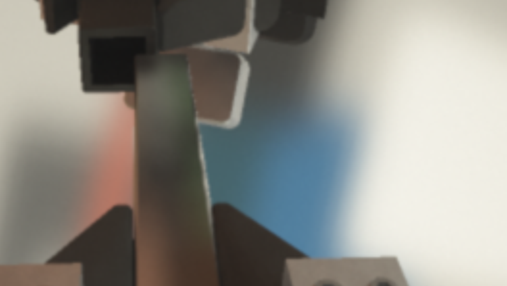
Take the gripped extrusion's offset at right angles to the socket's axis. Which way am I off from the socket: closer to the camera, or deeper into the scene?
Deeper into the scene.
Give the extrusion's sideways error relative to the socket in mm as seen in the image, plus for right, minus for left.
+12 mm
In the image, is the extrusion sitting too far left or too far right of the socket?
Right
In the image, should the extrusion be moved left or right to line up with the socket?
Left
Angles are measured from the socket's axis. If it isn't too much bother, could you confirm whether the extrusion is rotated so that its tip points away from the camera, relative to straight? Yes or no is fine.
Yes
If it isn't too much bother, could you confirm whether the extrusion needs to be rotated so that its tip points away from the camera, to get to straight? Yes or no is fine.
No
